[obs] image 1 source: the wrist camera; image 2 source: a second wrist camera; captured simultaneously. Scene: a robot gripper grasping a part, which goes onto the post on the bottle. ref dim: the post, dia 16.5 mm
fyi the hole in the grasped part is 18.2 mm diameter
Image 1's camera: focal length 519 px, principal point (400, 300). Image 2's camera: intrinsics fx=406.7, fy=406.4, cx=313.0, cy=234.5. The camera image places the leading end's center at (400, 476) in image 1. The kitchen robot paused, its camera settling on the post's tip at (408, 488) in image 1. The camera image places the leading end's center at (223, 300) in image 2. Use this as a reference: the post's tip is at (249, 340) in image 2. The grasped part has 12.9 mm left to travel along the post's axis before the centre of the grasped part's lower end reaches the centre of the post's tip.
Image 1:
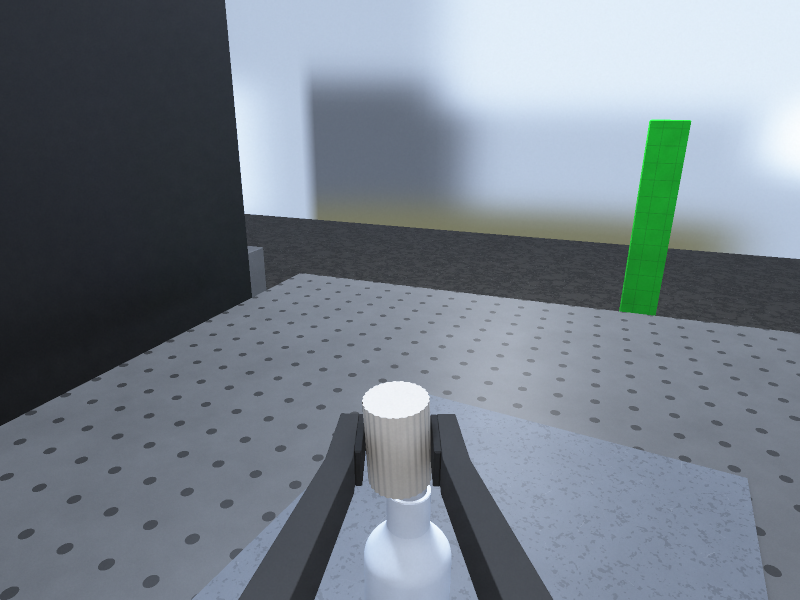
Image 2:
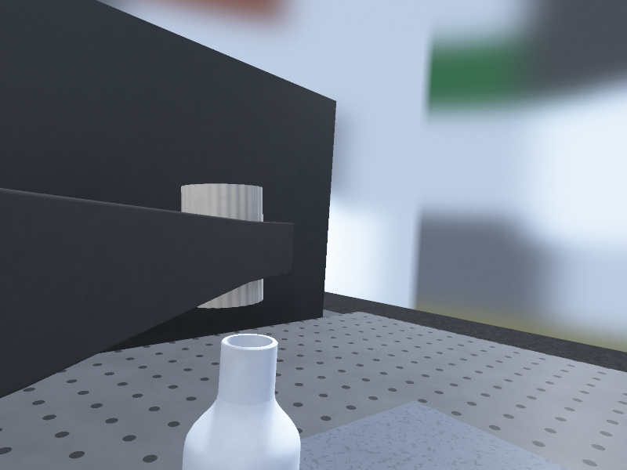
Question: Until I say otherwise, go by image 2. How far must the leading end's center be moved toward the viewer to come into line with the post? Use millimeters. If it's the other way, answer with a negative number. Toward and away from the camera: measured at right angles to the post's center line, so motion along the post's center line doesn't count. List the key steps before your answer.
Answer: Image 2: leading end at (223, 300), post at (249, 340)
Image 1: leading end at (400, 476), post at (408, 488)
Let g be the gap along the axis, d the offset away from image 2's camera, and s the offset to the right in image 2
s ≈ -8.0 mm
In image 2 it looks 10.8 mm out along the axis: 0.96 g + 0.27 d + 0.01 s = 10.8
In image 1 it looks -3.1 mm across the axis (right is positive): -0.58 d + 0.82 s = -3.1
Solving: g = 13.0 mm, d = -6.0 mm
So: -6.0
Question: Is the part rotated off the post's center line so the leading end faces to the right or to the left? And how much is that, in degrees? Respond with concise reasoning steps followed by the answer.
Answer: Leading end at (223, 300)
30 mm back along its center line: (222, 191)
If it were straight, that would be at (230, 191)
The difference has a component of 7.6 px to the left
At about 3.71 px/mm, that's 7.6 / 3.71 = 2.0 mm
Its tail end leans asin(2.0 / 30) = 4° that way, so its leading end points to the right
So: Right, 4°
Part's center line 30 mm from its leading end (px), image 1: (395, 401)
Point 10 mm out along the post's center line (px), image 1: (409, 465)
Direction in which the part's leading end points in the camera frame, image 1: [0.04, 0.93, 0.38]
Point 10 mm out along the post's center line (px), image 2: (251, 307)
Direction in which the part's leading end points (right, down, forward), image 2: [0.00, 1.00, 0.03]
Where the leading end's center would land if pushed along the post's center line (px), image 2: (220, 346)
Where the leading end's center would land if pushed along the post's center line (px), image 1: (399, 506)
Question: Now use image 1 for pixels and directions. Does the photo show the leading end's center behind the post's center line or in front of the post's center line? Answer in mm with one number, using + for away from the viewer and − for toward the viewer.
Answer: -9.6
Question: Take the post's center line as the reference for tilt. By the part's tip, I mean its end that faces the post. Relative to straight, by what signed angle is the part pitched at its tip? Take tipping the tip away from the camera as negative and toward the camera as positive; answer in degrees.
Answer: -3°
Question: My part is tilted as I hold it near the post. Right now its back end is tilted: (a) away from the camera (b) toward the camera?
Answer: b
